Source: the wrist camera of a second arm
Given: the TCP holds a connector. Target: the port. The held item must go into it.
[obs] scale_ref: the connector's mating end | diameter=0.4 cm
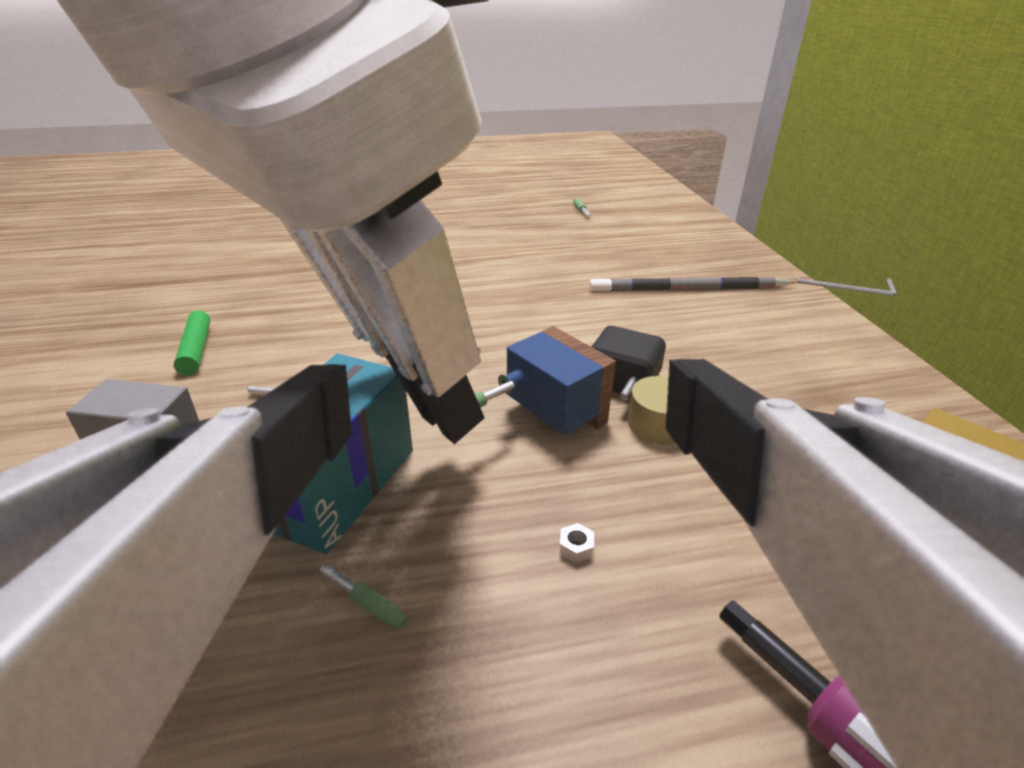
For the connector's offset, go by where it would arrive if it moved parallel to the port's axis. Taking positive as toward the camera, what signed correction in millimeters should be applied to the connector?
-6 mm
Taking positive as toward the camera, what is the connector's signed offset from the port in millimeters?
+6 mm
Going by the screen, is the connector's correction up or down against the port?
The correction is up on the screen.
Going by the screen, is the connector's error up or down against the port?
The error is down on the screen.
